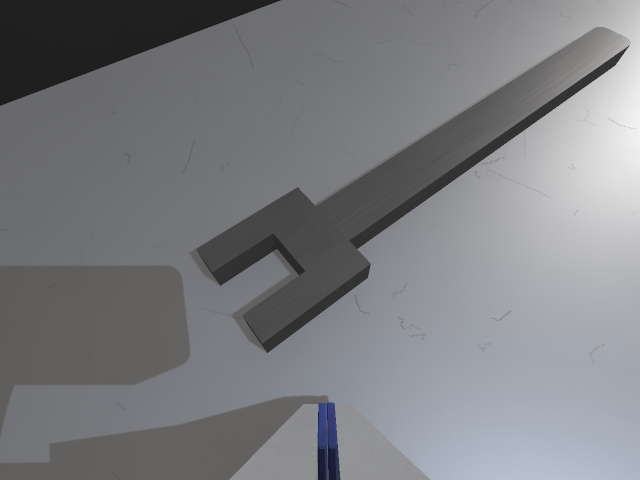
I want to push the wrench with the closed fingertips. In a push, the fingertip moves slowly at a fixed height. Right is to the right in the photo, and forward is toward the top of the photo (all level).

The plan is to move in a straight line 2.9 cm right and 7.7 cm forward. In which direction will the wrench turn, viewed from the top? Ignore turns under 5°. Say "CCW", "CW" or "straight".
straight

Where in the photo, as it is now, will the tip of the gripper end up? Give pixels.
(397, 213)

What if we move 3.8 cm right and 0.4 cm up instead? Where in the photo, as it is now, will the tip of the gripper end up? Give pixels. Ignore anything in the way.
(461, 428)

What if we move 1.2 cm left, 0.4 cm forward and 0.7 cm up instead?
(282, 413)

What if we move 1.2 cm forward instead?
(326, 388)
